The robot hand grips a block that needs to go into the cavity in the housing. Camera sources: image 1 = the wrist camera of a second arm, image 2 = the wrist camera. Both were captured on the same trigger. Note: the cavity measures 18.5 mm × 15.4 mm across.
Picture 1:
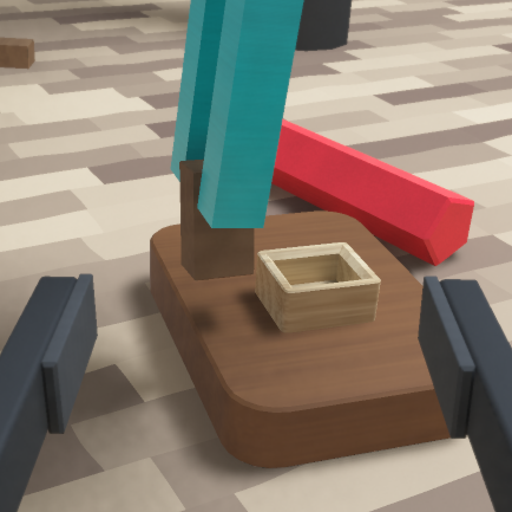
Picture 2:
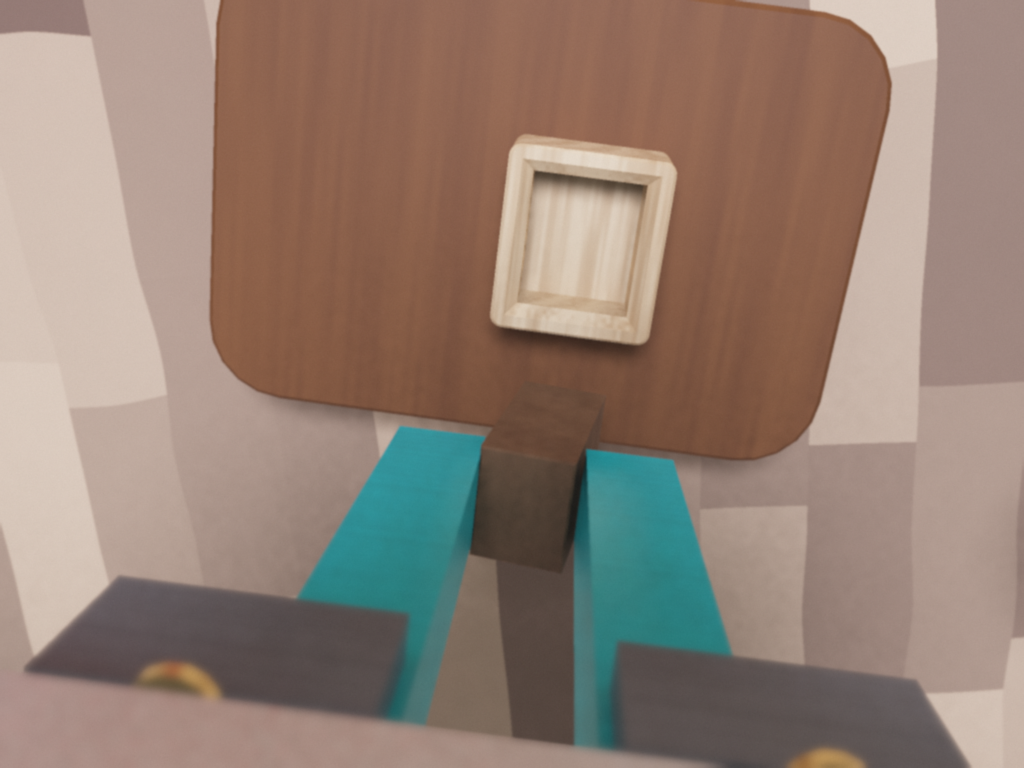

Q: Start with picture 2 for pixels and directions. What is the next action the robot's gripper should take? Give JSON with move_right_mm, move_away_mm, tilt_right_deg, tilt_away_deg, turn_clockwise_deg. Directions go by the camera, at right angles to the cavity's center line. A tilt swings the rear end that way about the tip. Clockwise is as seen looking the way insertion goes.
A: {"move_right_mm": 1.6, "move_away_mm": -26.7, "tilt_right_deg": 9, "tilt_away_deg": 1, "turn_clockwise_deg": 1}
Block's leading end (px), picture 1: [217, 270]
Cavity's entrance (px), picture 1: [317, 265]
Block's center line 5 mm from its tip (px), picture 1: [217, 250]
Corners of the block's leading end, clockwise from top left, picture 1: [181, 265], [238, 259], [253, 274], [194, 281]
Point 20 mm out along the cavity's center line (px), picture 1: [325, 191]
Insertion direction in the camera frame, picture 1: [-0.05, 0.86, 0.50]
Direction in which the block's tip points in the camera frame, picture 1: [0.00, 0.93, 0.37]
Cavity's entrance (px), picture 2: [580, 247]
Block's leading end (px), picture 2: [559, 435]
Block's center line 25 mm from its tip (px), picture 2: [522, 508]
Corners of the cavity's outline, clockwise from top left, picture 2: [533, 171], [648, 187], [626, 320], [516, 305]
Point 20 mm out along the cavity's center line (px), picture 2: [579, 283]
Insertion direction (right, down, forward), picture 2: [0.07, -0.33, 0.94]
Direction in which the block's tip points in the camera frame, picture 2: [0.22, -0.30, 0.93]
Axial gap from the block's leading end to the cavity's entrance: 2 mm
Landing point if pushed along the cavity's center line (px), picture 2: [559, 429]
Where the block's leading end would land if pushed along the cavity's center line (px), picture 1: [216, 278]
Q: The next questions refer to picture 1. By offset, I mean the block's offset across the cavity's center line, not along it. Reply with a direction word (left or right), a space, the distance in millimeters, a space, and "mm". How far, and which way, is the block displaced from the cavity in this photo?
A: left 25 mm
